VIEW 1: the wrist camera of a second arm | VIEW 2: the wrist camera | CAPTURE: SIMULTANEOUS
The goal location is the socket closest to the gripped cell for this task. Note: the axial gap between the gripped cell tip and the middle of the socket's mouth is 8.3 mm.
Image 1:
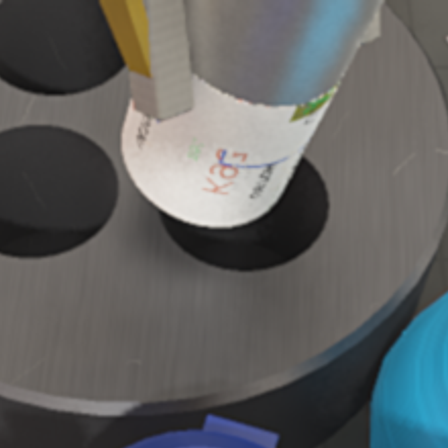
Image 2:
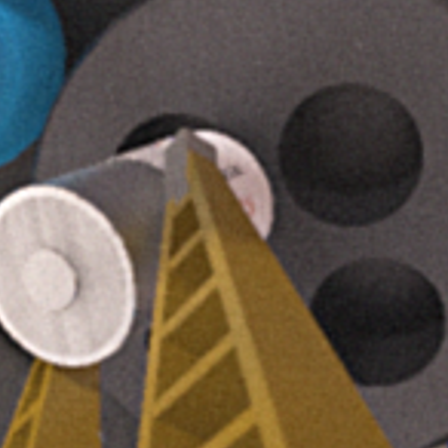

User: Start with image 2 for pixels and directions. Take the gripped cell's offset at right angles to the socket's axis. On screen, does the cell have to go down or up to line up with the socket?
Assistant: Up

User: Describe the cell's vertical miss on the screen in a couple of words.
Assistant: Too far down
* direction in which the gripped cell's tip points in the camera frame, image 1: [-0.21, 0.35, 0.91]

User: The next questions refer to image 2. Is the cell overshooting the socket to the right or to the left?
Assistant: right

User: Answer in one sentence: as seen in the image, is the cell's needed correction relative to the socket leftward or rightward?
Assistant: Its needed correction is leftward.
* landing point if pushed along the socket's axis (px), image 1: [203, 183]
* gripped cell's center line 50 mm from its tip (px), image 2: [87, 261]
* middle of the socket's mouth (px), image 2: [178, 182]
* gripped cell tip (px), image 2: [206, 201]
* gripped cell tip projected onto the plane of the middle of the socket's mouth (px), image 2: [213, 193]
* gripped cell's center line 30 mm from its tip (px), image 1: [250, 41]
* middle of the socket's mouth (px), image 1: [243, 201]

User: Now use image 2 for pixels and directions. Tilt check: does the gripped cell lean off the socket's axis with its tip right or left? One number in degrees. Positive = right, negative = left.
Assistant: 14

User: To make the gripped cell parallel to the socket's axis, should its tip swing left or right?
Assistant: left
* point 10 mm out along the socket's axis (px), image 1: [246, 166]
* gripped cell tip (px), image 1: [204, 154]
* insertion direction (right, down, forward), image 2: [0.29, -0.15, 0.95]
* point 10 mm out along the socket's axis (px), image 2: [167, 192]
